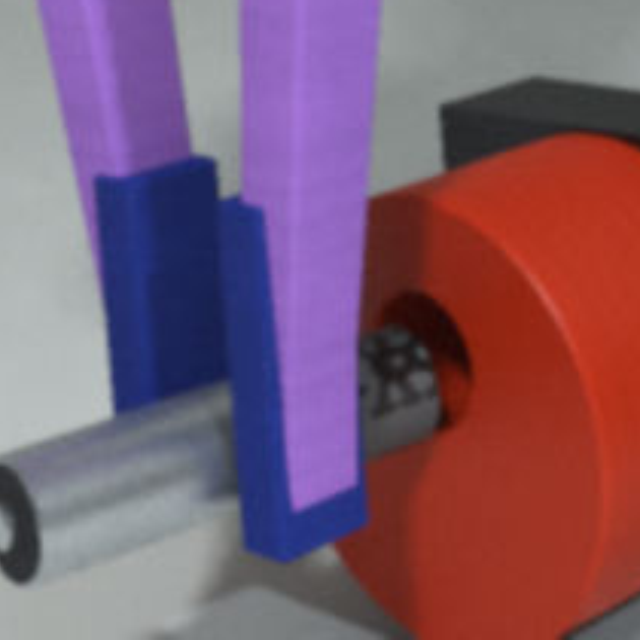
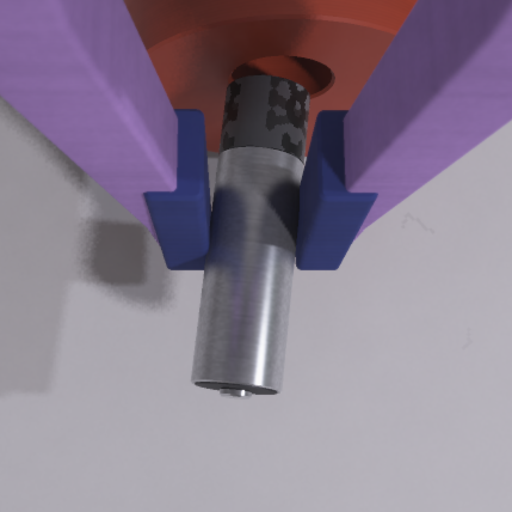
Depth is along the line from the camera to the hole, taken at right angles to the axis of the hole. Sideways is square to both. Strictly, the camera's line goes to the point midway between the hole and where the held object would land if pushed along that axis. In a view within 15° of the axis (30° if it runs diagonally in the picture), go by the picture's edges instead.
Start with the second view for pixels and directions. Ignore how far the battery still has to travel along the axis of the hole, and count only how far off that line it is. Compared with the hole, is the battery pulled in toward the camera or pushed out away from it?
Pushed out
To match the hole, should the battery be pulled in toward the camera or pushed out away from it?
Pulled in
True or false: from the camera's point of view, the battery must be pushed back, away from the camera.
False
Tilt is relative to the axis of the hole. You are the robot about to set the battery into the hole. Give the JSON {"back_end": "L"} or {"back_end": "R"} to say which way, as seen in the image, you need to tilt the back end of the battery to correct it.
{"back_end": "R"}
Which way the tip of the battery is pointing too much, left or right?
It points too much to the right.
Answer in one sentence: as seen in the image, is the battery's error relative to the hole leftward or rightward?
Its error is leftward.
